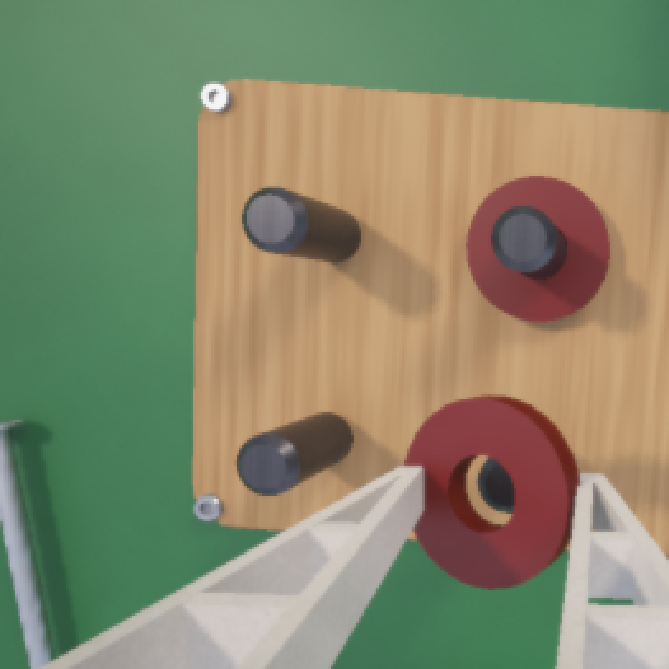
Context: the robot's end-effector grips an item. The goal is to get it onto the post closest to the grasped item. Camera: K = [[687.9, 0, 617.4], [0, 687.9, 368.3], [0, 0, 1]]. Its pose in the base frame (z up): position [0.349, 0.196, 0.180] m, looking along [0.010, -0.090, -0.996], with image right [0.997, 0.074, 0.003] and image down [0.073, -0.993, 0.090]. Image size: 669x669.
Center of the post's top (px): (507, 484)
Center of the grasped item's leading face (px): (498, 487)
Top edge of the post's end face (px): (507, 462)
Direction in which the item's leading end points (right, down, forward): [0.37, -0.06, 0.93]
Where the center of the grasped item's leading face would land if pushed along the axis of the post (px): (509, 469)
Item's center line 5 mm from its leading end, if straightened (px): (493, 494)

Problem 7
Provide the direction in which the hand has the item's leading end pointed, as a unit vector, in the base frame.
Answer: [0.38, 0.00, -0.93]

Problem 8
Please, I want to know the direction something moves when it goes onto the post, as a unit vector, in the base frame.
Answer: [0.00, 0.00, -1.00]

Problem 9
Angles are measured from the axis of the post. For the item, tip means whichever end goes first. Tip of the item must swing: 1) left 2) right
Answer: 1

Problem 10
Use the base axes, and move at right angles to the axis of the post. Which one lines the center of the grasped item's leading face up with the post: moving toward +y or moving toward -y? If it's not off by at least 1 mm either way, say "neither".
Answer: -y

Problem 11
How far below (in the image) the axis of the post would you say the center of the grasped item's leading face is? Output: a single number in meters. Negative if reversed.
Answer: -0.003

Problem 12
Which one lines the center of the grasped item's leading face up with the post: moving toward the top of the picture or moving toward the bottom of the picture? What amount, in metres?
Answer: Down, 0.003 m

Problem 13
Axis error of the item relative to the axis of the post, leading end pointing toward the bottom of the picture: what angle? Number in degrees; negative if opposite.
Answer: 1
